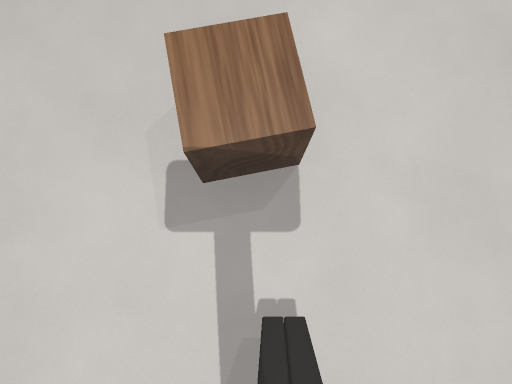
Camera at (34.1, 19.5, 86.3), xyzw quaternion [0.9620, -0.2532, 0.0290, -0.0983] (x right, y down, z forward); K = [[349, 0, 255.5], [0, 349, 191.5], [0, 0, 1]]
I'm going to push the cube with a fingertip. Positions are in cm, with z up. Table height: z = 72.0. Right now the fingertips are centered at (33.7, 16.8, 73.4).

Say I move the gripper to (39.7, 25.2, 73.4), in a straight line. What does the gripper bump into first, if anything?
The cube

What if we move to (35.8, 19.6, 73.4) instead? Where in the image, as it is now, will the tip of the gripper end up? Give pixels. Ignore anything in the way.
(293, 238)
